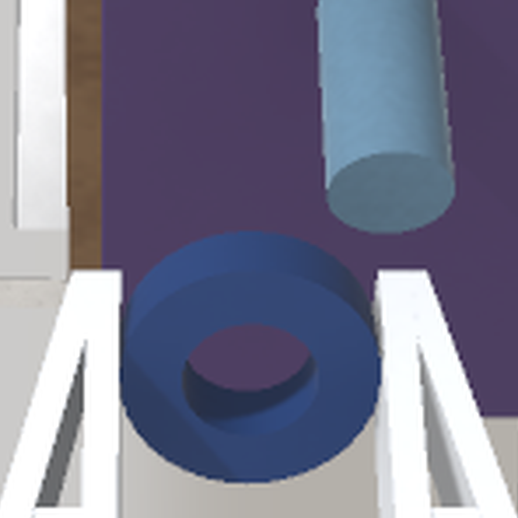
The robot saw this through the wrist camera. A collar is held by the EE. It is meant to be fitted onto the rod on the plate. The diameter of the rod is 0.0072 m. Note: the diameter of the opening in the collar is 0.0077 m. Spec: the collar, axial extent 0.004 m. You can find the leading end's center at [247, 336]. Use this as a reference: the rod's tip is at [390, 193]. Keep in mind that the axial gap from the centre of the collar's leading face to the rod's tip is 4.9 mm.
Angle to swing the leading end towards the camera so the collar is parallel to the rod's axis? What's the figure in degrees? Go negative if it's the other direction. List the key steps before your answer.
If it were straight, the collar would be seen about 54° from end-on
It's seen about 35° from end-on
Its rear end leans 54 - 35 = 19° closer to the camera, so its leading end points farther from the camera
=> 19
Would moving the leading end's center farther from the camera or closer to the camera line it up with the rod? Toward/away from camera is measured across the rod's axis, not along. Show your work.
Leading end at [247, 336], rod at [390, 193]
Gap along the axis ≈ 4.9 mm
Pushed straight on, it lands at [246, 269]
Its miss has a component of 68.4 px farther from the camera
Scale that way ≈ 10.81 px/mm
Offset = 68.4 / 10.81 = 6.3 mm
=> Closer
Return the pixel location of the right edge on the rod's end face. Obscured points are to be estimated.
[454, 190]
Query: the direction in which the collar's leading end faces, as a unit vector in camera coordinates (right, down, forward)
[0.00, -0.56, 0.83]
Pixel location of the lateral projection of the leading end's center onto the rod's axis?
[395, 262]
